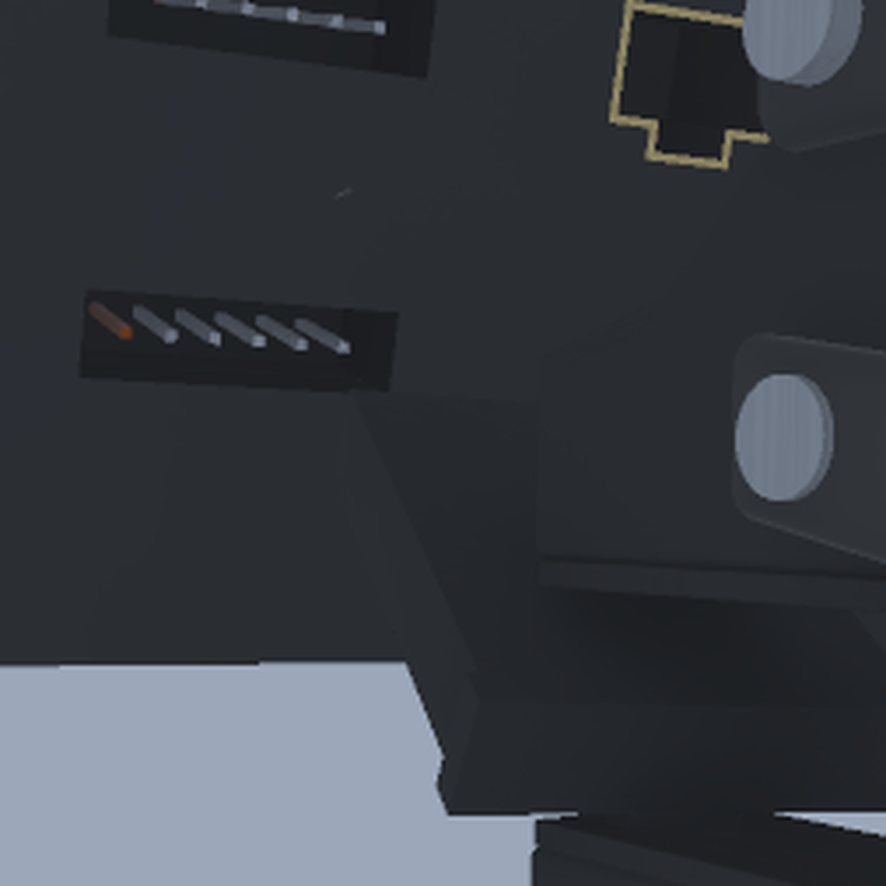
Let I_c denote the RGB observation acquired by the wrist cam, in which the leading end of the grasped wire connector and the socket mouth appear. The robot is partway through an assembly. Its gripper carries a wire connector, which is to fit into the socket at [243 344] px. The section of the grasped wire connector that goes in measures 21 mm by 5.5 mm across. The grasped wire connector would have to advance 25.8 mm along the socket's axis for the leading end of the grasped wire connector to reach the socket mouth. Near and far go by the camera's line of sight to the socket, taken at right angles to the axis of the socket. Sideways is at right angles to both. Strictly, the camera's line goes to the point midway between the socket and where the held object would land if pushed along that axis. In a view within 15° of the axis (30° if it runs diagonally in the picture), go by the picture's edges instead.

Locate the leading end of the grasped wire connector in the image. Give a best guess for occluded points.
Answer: (520, 444)

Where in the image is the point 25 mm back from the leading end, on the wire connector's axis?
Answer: (680, 719)

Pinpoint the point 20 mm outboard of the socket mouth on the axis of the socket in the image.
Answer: (341, 408)

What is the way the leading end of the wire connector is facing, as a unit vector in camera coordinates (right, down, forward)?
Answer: [-0.28, -0.53, 0.80]

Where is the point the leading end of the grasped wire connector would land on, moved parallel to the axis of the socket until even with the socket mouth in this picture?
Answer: (365, 357)

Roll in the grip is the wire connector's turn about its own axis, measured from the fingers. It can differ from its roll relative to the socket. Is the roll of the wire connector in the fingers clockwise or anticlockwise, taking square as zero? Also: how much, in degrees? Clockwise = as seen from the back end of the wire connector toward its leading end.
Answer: clockwise, 2°

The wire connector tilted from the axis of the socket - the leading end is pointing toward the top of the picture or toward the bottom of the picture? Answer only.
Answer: up

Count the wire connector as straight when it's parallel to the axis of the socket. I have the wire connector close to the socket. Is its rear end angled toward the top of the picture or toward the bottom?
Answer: Bottom

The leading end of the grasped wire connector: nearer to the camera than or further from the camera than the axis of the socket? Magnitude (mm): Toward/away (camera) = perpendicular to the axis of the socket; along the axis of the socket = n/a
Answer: further, 8 mm

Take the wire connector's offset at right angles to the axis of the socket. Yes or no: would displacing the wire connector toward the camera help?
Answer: Yes
